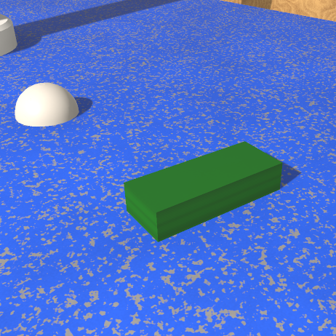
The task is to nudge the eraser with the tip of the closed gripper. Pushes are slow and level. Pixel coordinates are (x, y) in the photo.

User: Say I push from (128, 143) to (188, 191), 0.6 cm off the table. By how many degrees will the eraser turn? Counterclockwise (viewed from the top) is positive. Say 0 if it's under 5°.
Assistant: 21
